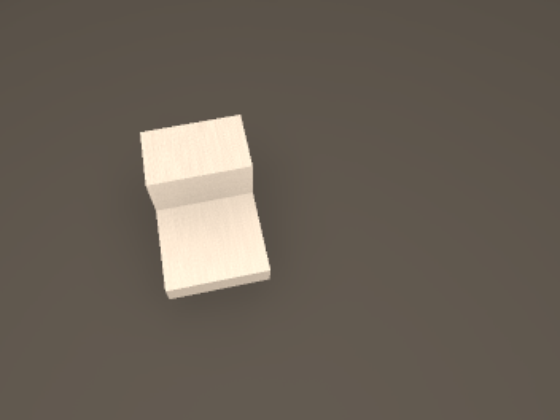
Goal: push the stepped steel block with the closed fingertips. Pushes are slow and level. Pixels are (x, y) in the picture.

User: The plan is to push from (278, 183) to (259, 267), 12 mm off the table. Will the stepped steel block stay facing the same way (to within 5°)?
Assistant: No.
